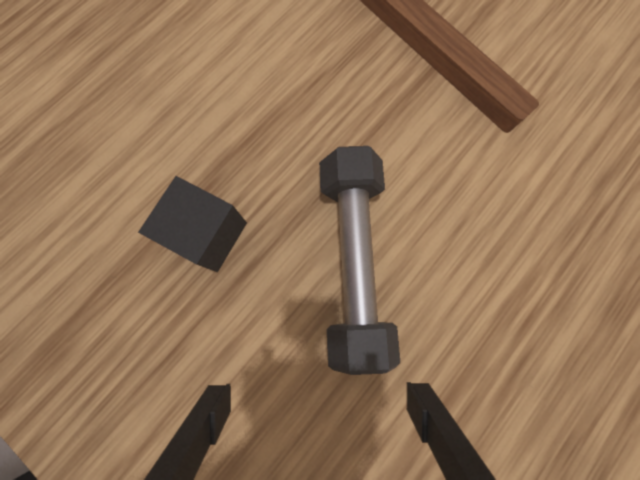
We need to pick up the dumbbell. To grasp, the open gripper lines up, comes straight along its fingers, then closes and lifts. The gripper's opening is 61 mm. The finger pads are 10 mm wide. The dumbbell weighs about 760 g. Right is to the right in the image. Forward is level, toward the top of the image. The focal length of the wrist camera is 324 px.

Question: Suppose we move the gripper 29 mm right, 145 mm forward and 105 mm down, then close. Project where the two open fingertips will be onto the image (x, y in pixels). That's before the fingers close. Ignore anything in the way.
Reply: (316, 155) and (396, 154)

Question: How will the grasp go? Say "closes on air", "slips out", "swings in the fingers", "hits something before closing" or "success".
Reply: slips out

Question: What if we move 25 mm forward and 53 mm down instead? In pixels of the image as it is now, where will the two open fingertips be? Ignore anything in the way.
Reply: (260, 320) and (376, 319)

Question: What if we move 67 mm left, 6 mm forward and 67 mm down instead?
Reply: (142, 353) and (253, 352)

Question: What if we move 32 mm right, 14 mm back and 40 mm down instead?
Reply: (321, 407) and (453, 406)
